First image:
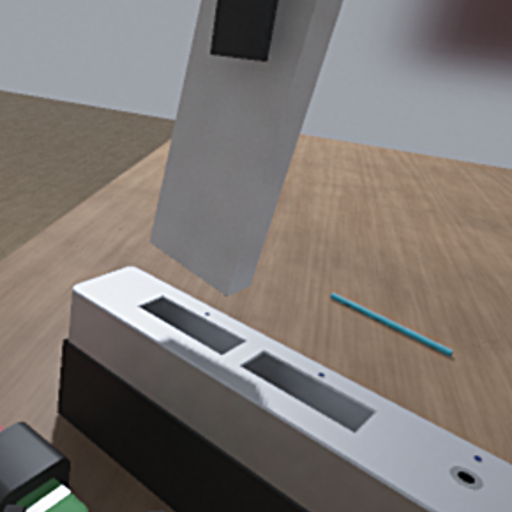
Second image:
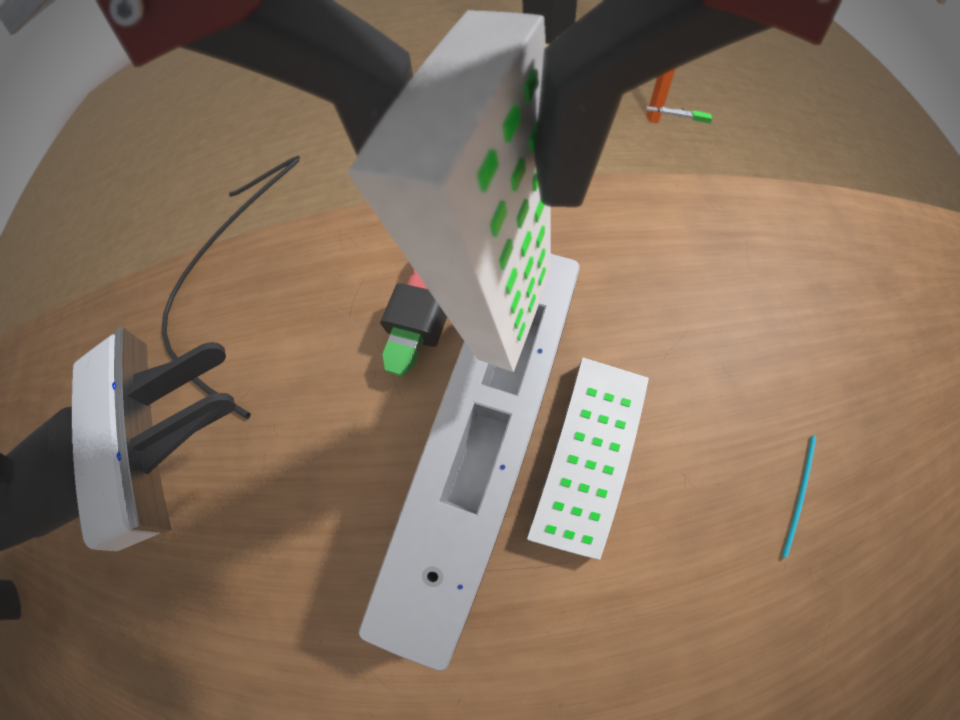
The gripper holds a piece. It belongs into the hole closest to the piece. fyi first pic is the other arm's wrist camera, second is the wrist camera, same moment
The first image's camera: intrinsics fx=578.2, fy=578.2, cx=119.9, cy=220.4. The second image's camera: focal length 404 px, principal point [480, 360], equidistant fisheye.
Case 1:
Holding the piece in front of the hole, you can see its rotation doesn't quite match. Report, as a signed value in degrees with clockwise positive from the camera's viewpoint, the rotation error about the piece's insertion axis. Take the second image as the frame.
+3 degrees

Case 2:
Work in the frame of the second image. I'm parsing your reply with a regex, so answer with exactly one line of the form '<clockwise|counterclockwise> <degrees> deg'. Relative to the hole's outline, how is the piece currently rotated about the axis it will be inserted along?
clockwise 3 deg

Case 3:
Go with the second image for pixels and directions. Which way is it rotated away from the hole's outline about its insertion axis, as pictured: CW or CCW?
CW

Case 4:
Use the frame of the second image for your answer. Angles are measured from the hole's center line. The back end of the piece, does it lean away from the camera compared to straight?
No

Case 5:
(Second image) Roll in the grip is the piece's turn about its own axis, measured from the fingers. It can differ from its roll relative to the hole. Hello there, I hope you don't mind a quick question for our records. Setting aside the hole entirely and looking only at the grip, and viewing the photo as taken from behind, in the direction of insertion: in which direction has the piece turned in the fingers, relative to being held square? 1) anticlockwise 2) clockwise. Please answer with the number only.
2

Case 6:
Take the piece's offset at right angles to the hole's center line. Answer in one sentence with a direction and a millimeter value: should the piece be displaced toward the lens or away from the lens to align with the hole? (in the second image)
It should be displaced 1 mm toward the lens.

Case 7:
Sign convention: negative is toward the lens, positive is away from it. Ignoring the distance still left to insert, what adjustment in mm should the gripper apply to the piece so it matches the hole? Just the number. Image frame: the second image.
-1

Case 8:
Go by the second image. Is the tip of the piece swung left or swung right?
It's swung right.

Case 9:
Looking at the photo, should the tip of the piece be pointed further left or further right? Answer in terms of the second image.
It should be pointed further left.

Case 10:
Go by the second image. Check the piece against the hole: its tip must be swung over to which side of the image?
Left
